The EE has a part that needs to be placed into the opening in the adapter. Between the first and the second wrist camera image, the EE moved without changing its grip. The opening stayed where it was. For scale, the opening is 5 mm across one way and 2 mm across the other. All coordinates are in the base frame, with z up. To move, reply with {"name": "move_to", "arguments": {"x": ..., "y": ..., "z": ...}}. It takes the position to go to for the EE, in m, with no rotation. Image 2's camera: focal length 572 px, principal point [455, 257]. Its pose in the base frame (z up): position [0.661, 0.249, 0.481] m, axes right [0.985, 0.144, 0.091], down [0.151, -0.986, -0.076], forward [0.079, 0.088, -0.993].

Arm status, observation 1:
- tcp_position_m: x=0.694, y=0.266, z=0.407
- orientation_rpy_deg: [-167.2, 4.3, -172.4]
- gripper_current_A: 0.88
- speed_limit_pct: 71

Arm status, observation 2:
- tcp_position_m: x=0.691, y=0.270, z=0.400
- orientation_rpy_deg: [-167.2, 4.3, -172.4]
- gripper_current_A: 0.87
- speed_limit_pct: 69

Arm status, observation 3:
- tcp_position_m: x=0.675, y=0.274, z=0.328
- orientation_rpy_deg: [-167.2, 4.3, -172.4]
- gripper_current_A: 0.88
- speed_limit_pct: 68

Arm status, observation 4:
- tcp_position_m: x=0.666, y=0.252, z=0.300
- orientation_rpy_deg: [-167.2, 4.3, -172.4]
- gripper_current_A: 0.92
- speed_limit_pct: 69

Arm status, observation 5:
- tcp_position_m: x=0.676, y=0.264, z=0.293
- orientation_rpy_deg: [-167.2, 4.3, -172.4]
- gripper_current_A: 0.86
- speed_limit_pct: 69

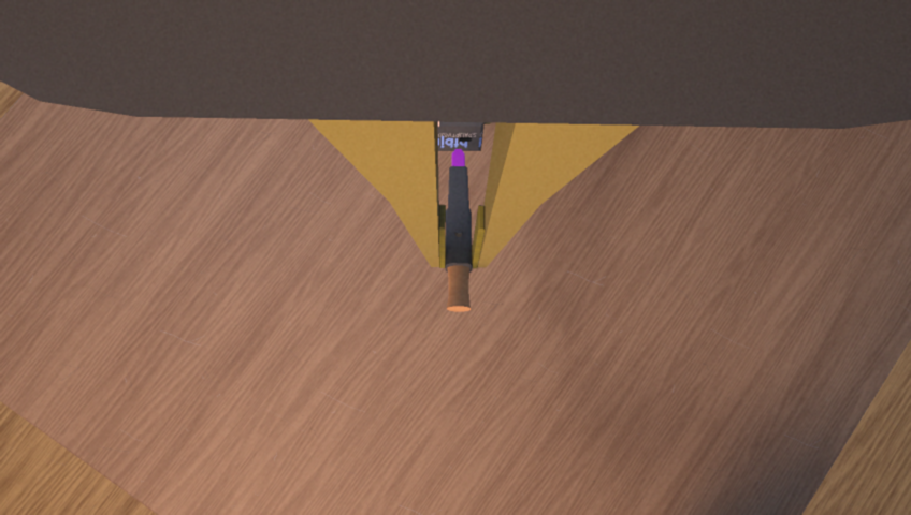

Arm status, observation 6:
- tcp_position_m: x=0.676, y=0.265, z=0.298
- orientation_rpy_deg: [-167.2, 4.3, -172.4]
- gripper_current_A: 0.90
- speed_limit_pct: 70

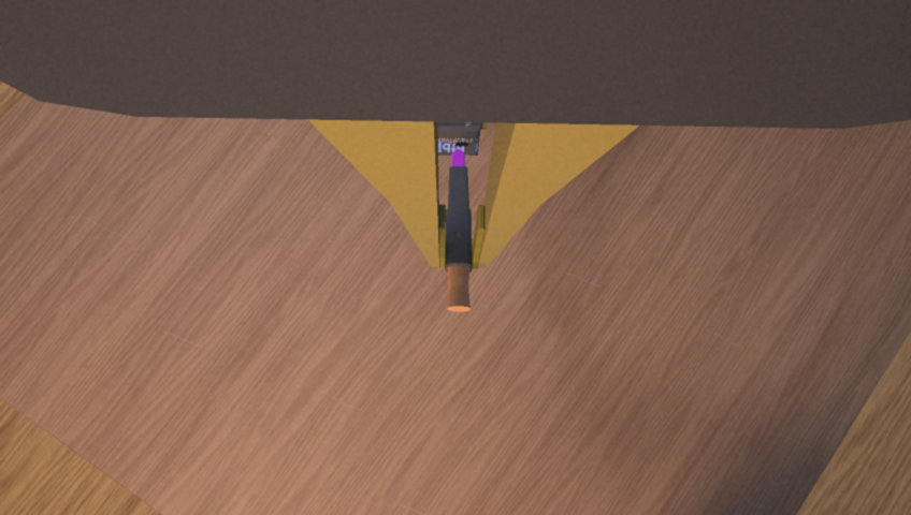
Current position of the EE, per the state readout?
x=0.676, y=0.265, z=0.298
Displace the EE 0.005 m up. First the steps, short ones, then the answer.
Now at x=0.676, y=0.265, z=0.298
Move by x=0.000, y=0.000, z=0.005
x: 0.676 + 0.000 = 0.676
y: 0.265 + 0.000 = 0.265
z: 0.298 + 0.005 = 0.303
Answer: {"name": "move_to", "arguments": {"x": 0.676, "y": 0.265, "z": 0.303}}
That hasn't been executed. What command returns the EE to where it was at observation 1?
{"name": "move_to", "arguments": {"x": 0.694, "y": 0.266, "z": 0.407}}
